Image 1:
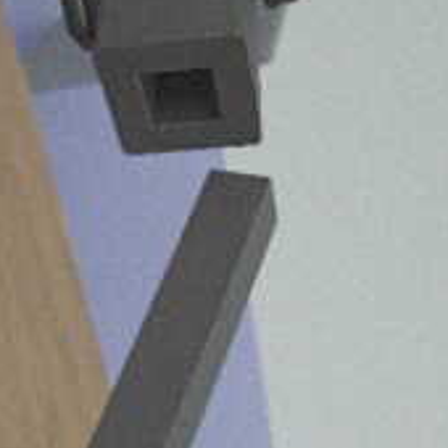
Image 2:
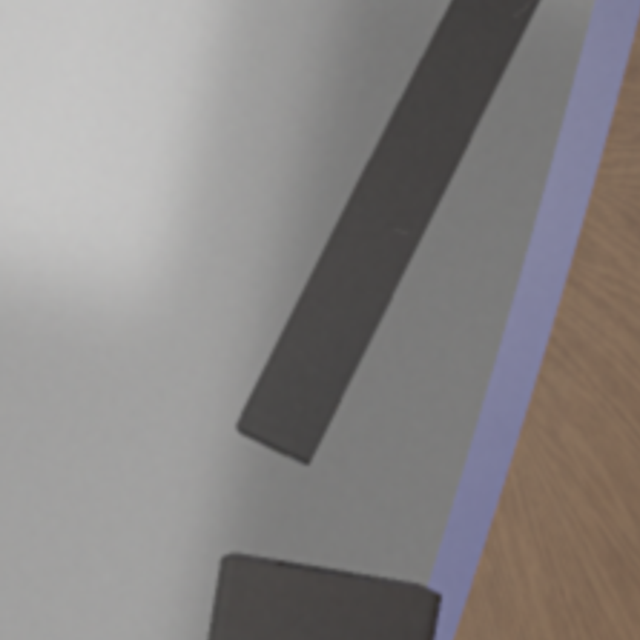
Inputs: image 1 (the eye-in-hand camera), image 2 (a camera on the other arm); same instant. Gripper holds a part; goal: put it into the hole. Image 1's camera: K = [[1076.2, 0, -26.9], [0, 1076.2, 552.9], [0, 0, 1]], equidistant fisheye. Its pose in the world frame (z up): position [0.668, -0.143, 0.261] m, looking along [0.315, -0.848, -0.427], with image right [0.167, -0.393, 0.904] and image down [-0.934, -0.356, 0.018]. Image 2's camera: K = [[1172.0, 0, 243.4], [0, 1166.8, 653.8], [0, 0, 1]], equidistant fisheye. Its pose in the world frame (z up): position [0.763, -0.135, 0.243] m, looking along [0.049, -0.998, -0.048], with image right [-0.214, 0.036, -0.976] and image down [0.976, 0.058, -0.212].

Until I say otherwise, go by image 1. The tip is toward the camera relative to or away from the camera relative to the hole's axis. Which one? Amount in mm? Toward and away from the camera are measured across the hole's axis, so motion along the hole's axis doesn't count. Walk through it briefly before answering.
Image 1: tip at [245, 192], hole at [180, 98]
Image 2: tip at [272, 448], hole at [329, 571]
Let g be the gap along the axis, d the offset away from image 1's camera, and s the offset to the right in image 1
s ≈ 7.8 mm
In image 1 it looks 10.5 mm out along the axis: 0.66 g + 0.75 d - 0.03 s = 10.5
In image 2 it looks 10.1 mm out along the axis: 1.0 g + 0.04 d = 10.1
Solving: g = 9.9 mm, d = 5.6 mm
Answer: away, 5.6 mm
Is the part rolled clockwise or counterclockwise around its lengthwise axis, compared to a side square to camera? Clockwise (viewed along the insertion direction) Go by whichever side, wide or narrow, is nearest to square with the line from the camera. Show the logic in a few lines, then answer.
Across its tip, its midline runs from [215, 188] to [275, 197]
Square to the camera, that would run from [216, 180] to [274, 205]
So it's rolled about 22° counterclockwise
Answer: counterclockwise
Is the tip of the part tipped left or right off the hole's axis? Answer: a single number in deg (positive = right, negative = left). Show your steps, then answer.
Tip at [245, 192]
30 mm back along its center line: [160, 400]
If it were straight, that would be at [243, 409]
The difference has a component of 83.9 px left
At about 9.8 px/mm, that's 83.9 / 9.8 = 8.6 mm
Its back end leans asin(8.6 / 30) = 17° that way, so its tip points right
Answer: 17
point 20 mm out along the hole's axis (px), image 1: [175, 221]
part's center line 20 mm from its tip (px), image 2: [368, 255]
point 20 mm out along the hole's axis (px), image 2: [368, 341]
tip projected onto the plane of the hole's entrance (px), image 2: [254, 556]
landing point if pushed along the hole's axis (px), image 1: [244, 134]
